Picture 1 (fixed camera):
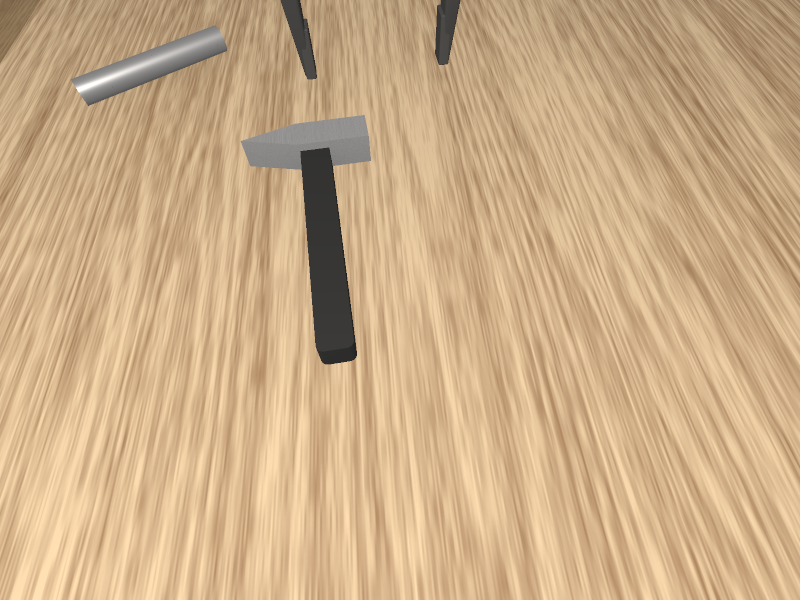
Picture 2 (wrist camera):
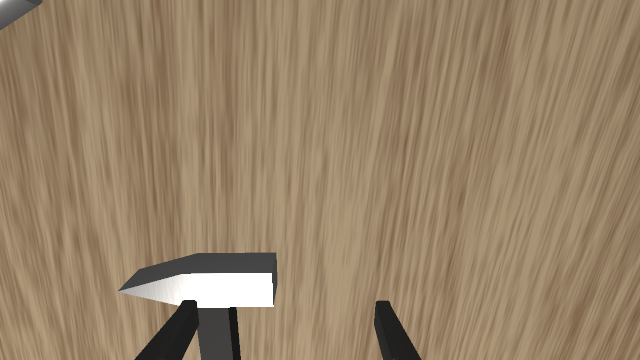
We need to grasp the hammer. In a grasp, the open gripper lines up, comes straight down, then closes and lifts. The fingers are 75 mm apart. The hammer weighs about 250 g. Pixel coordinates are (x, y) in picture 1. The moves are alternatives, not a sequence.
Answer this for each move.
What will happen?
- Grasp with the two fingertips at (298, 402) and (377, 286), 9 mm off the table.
It slips out as the fingers close.
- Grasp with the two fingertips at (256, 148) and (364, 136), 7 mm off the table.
A finger hits the hammer on the way in.
